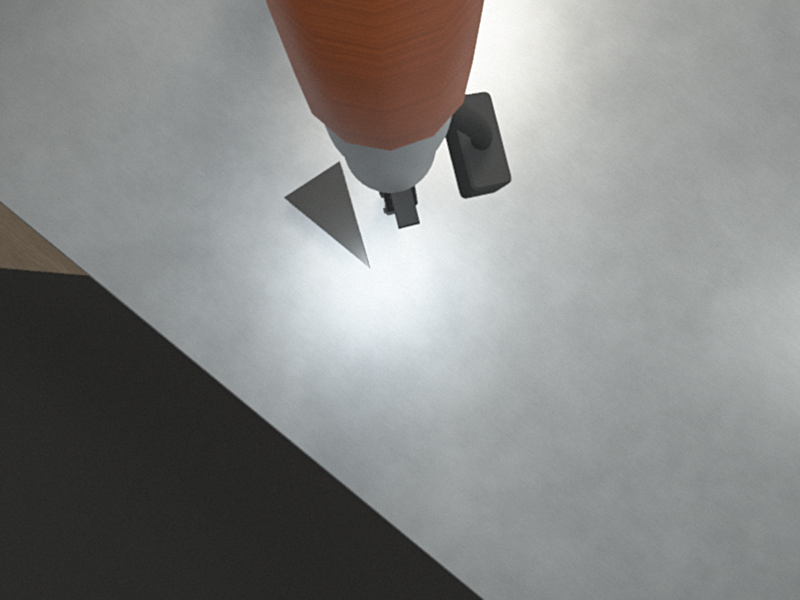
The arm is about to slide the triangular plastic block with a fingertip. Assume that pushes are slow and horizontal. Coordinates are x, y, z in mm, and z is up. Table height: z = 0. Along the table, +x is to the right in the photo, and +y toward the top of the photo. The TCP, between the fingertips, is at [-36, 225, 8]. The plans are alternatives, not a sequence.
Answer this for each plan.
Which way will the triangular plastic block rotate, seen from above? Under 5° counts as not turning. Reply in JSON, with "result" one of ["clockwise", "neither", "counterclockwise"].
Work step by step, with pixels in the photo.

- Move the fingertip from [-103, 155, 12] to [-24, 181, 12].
Center of mass: [332, 210]
Path: [318, 270] to [406, 242]
Looking along the push, its line passes 49 mm right of the center of mass.
Pushing on the right turns it counterclockwise.
Answer: {"result": "counterclockwise"}

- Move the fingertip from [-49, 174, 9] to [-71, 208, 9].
Center of mass: [332, 210]
Path: [379, 250] to [354, 212]
Looking along the push, its line passes 16 mm right of the center of mass.
The fingertip meets that side 72° from head-on, so it slides along it, and the force ends up near the center of mass.
Answer: {"result": "neither"}

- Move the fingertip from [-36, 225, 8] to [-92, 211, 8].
Center of mass: [332, 210]
Path: [392, 195] to [332, 210]
The line of the push goes through the center of mass.
That leaves almost no lever to turn it.
Answer: {"result": "neither"}

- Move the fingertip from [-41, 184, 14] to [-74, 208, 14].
Center of mass: [332, 210]
Path: [387, 238] to [350, 211]
Looking along the push, its line passes 8 mm right of the center of mass.
The fingertip meets that side 52° from head-on, so it slides along it, and the force ends up near the center of mass.
Answer: {"result": "neither"}

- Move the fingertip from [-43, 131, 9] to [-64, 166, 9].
Center of mass: [332, 210]
Path: [385, 297] to [362, 259]
The line of the push goes through the center of mass.
That leaves almost no lever to turn it.
Answer: {"result": "neither"}

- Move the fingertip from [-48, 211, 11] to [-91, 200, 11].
Center of mass: [332, 210]
Path: [379, 209] to [332, 222]
Looking along the push, its line passes 11 mm left of the center of mass.
Pushing on the left turns it clockwise.
Answer: {"result": "clockwise"}
